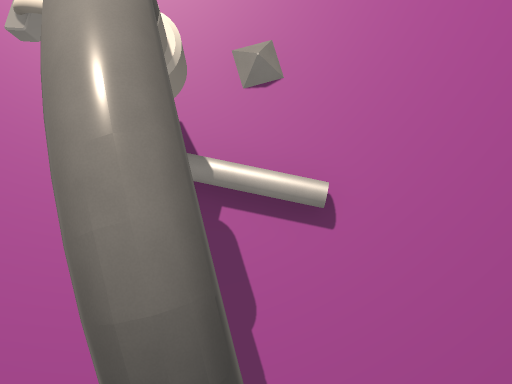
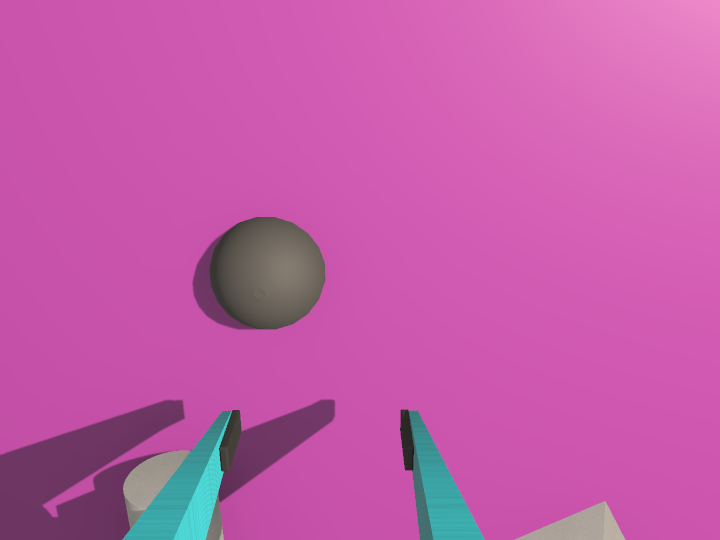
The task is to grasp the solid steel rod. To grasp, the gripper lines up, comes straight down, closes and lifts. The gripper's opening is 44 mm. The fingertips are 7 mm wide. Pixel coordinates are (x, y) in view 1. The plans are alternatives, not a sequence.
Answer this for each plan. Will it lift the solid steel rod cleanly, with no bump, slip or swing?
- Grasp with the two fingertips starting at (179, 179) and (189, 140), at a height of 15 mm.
No.
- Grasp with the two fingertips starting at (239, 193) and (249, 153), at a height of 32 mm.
No.
